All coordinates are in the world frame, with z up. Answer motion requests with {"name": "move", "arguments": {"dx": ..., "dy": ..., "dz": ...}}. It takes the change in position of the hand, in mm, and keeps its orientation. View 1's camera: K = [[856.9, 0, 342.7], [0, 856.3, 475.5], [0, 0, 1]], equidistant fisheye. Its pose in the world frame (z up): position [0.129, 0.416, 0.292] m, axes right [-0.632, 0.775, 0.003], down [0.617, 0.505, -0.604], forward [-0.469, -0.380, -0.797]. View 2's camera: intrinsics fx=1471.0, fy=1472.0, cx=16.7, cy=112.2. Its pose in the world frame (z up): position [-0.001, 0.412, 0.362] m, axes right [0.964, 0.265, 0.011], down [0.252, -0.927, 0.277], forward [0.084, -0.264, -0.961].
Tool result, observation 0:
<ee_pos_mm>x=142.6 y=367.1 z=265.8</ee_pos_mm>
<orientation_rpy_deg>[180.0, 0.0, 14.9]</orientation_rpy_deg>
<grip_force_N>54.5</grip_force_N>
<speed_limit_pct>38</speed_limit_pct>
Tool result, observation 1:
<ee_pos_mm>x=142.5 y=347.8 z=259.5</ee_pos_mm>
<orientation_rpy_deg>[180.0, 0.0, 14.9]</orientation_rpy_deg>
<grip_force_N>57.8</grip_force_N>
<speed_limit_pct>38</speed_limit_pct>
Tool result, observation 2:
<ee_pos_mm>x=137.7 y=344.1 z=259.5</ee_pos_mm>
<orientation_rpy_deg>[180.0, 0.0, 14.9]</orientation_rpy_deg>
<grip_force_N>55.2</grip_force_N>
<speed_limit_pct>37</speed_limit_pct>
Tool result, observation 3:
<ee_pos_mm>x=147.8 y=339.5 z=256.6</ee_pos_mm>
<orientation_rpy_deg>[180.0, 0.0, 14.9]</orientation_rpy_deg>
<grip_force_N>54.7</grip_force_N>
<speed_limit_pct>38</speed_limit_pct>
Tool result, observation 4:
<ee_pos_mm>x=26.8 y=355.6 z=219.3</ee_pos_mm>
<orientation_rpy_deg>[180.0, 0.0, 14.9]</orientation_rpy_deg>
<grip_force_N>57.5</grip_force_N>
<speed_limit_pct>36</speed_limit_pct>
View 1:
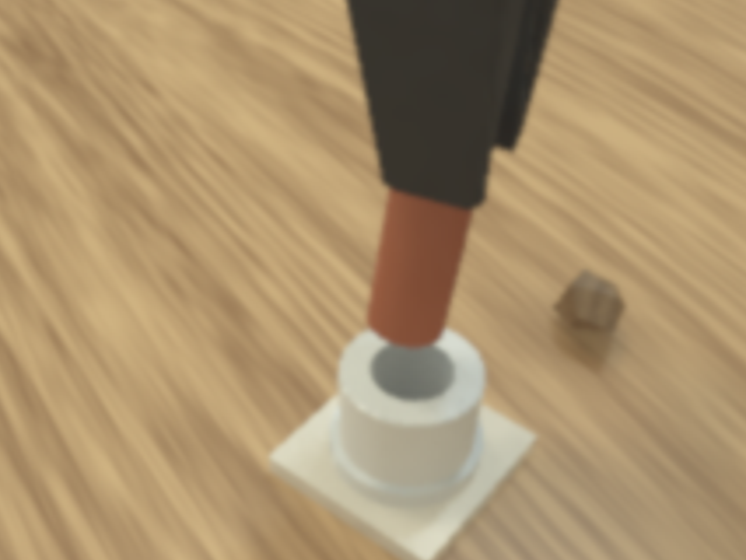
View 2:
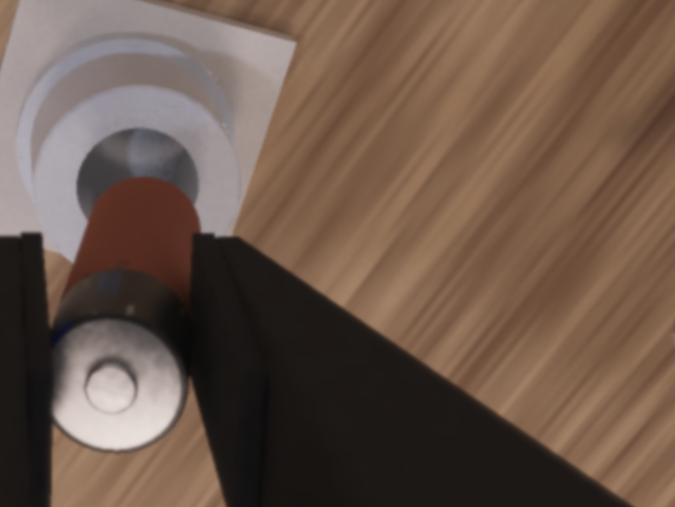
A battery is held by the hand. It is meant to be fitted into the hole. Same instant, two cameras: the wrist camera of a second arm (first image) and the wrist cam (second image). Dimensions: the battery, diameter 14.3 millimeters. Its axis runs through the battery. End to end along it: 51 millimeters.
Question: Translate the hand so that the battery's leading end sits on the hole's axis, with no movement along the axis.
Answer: {"name": "move", "arguments": {"dx": -0.6, "dy": 2.1, "dz": 0.0}}
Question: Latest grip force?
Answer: 57.5 N
